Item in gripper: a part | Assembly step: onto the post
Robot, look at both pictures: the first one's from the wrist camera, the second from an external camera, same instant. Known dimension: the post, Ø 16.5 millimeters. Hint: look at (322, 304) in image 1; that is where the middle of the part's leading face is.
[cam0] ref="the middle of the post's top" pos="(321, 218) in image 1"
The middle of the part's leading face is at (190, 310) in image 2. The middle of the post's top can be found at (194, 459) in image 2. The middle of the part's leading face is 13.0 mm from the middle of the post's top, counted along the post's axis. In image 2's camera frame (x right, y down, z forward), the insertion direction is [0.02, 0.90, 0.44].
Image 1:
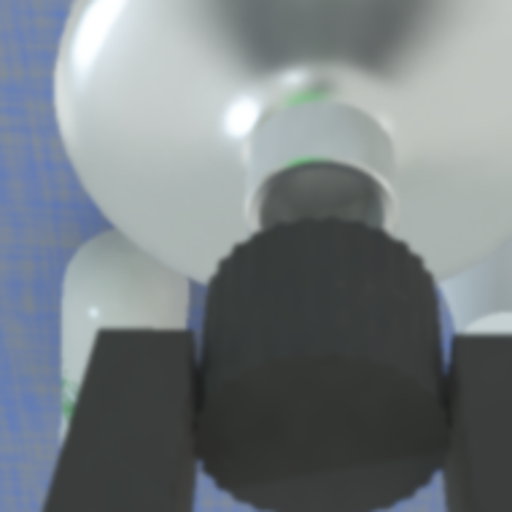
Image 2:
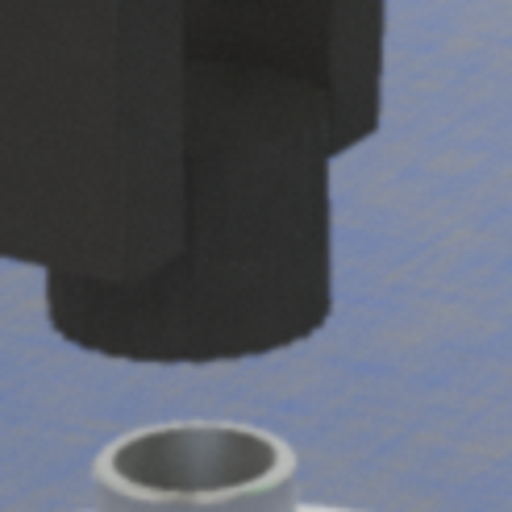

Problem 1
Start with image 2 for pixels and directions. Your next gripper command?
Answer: It's lined up and straight, so push it straight on.
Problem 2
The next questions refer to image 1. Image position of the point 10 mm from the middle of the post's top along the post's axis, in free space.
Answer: (321, 284)
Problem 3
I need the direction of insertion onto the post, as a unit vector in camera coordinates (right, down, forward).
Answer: [-0.02, -0.63, 0.77]
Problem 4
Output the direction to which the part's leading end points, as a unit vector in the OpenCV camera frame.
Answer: [-0.02, -0.63, 0.77]
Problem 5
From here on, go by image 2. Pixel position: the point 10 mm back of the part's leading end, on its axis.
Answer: (185, 192)
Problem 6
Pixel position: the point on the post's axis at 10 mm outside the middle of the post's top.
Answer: (190, 344)
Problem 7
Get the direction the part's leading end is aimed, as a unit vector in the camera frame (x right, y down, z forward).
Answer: [0.02, 0.90, 0.45]
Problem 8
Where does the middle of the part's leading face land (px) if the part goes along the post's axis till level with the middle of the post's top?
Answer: (195, 459)
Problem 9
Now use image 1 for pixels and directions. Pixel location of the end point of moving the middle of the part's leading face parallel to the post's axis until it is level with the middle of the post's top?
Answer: (322, 218)
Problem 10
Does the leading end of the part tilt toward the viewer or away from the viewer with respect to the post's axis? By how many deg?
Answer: 0°
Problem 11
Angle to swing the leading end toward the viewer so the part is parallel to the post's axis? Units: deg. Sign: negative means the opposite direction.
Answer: 0
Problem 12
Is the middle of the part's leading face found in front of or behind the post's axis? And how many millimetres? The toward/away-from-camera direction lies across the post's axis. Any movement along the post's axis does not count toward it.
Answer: 0 mm
